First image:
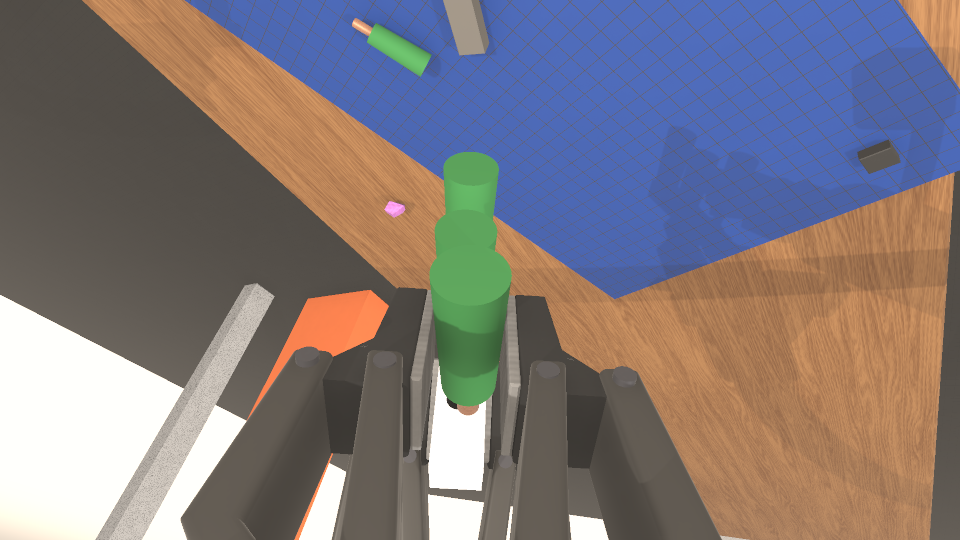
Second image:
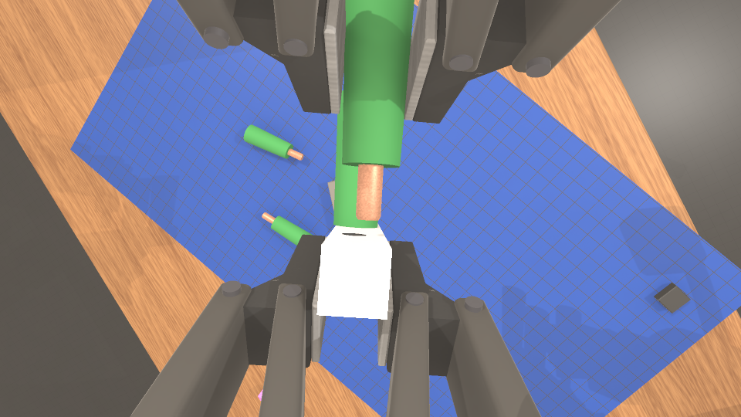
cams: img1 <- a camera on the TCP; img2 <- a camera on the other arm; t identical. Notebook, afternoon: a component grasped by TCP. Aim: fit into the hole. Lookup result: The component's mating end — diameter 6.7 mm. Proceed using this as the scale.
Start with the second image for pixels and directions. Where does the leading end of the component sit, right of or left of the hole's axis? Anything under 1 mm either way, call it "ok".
right
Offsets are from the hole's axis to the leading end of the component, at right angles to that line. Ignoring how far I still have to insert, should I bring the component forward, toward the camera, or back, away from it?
I should bring it back.
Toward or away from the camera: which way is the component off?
Toward the camera
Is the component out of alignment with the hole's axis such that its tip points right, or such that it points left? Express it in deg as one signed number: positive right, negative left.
0.9
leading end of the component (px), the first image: [468, 406]
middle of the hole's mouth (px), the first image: [457, 399]
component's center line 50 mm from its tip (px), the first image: [470, 302]
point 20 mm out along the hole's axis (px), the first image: [458, 365]
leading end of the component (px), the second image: [368, 219]
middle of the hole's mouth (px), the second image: [354, 234]
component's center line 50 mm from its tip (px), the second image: [378, 31]
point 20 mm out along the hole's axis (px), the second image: [359, 162]
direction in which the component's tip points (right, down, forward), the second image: [-0.05, 1.00, 0.03]
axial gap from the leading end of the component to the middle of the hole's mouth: 4.7 mm
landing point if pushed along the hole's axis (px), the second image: [366, 237]
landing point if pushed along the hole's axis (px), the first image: [467, 414]
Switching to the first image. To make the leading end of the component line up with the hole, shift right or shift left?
left
